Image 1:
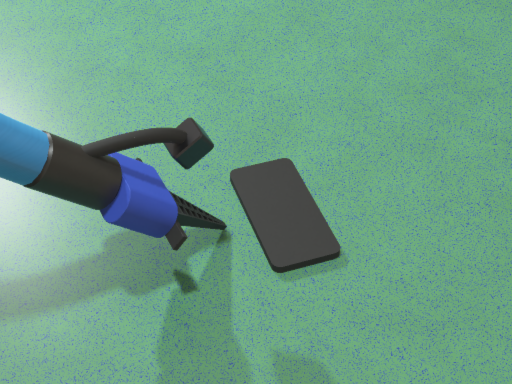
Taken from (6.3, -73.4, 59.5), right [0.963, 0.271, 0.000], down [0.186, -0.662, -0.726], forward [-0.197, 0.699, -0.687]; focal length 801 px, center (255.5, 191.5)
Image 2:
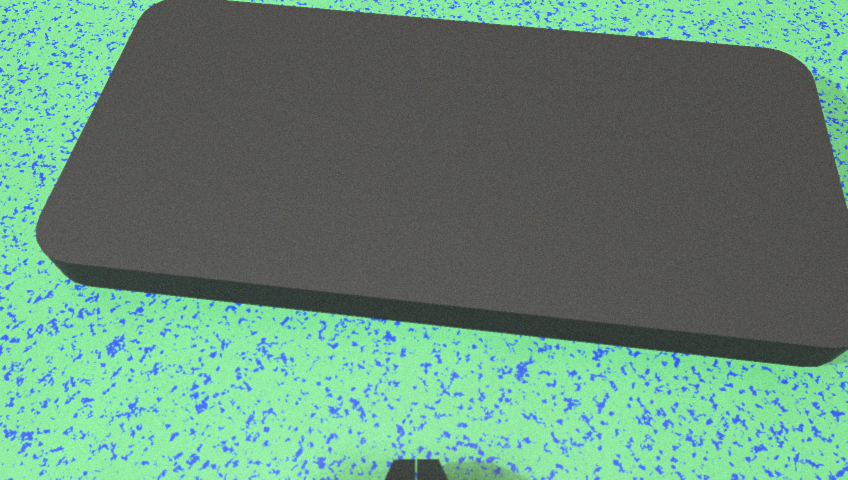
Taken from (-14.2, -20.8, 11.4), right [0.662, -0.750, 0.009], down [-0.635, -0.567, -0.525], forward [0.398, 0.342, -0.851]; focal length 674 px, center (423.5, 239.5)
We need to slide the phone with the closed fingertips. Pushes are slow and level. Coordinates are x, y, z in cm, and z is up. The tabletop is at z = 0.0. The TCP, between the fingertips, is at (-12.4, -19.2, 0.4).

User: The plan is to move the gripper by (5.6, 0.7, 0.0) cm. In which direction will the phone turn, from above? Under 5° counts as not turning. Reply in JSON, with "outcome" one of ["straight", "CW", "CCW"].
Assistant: {"outcome": "CCW"}

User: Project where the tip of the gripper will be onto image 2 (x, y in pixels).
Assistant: (580, 224)

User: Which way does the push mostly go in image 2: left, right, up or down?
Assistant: up

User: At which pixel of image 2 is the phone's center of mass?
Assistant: (454, 157)
